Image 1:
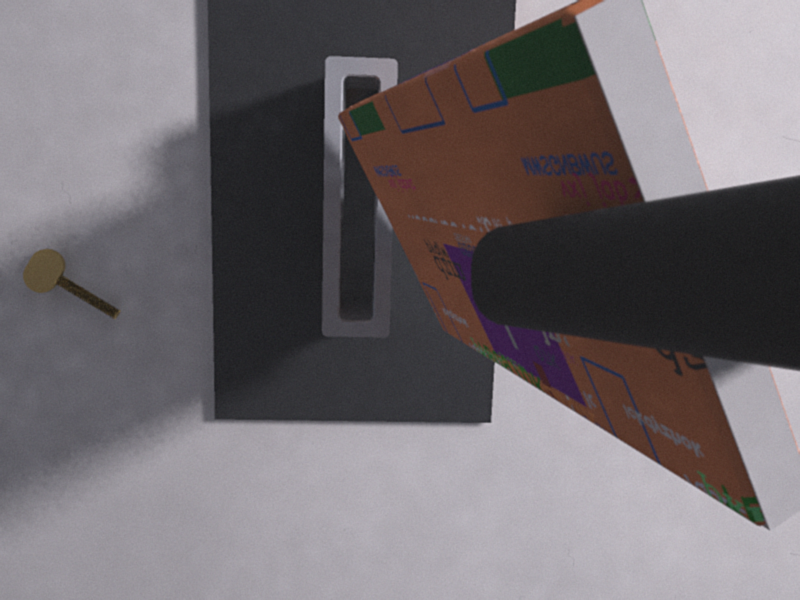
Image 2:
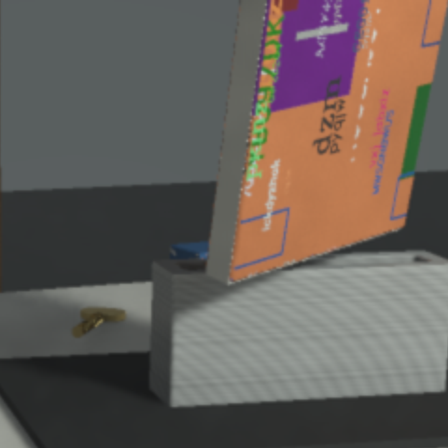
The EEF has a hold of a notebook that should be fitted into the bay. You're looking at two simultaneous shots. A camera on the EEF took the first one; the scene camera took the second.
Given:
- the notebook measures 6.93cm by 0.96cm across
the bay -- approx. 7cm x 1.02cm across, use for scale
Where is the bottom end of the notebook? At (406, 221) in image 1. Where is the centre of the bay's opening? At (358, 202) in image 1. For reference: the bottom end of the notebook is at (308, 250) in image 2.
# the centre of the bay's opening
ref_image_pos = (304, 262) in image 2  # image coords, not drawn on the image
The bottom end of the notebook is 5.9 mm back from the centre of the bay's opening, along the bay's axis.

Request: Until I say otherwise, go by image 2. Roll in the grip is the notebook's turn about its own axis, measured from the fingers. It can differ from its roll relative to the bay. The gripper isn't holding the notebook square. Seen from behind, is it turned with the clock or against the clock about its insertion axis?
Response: It's turned against the clock.

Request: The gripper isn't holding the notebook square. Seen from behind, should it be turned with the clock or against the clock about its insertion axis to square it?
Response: It should be turned with the clock.

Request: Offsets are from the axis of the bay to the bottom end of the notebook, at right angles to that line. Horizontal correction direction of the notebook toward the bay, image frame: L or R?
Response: L

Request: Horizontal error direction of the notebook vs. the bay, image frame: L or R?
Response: R

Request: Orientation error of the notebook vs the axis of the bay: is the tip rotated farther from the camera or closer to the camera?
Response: Farther

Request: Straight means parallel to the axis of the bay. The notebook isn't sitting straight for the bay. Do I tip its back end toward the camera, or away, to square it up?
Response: Away

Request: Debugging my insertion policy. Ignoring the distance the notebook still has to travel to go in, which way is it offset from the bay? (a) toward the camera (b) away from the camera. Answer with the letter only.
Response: a

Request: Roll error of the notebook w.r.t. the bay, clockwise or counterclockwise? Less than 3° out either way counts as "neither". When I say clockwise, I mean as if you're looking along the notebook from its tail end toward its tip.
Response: Counterclockwise

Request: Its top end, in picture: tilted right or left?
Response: right

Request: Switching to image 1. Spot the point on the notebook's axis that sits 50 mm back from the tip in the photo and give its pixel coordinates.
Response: (472, 234)

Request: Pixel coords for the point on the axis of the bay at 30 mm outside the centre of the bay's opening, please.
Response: (357, 207)

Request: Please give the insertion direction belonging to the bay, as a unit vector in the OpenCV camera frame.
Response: [-0.05, -0.18, 0.98]

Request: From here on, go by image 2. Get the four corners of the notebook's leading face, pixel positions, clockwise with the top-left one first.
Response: (207, 273), (379, 219), (401, 228), (229, 284)

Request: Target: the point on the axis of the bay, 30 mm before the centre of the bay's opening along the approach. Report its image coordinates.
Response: (310, 149)

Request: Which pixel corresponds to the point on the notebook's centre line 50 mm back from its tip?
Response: (339, 59)

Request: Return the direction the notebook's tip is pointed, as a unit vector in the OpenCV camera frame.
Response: [-0.08, 0.86, 0.50]

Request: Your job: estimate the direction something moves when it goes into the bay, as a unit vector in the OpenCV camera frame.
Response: [-0.01, 0.95, 0.30]

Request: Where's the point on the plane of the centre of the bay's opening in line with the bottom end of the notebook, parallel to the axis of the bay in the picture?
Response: (307, 272)

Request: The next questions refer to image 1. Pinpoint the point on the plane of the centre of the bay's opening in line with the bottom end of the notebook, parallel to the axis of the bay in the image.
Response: (405, 219)

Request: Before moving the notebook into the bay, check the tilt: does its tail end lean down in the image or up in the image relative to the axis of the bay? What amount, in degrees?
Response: 0°
